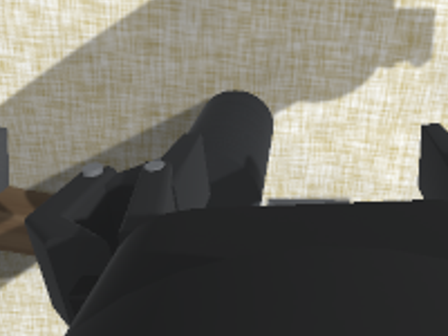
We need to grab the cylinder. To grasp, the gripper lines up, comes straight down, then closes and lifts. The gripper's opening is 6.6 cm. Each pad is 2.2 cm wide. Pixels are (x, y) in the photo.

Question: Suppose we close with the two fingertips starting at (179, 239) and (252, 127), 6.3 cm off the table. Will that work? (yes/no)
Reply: yes
